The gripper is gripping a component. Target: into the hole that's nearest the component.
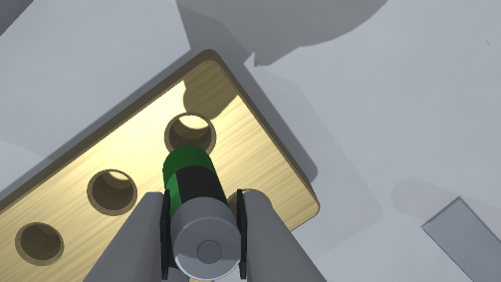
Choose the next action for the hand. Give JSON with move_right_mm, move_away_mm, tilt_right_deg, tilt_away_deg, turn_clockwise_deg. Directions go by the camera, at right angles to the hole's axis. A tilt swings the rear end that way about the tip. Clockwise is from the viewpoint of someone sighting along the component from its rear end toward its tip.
{"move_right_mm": 0.1, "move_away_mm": 3.8, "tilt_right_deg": -6, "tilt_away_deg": 2, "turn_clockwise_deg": 0}
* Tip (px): [187, 169]
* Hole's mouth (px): [190, 137]
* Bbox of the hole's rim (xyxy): [168, 116, 211, 158]
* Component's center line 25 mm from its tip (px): [196, 203]
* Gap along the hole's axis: 42.4 mm
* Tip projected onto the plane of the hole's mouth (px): [190, 127]
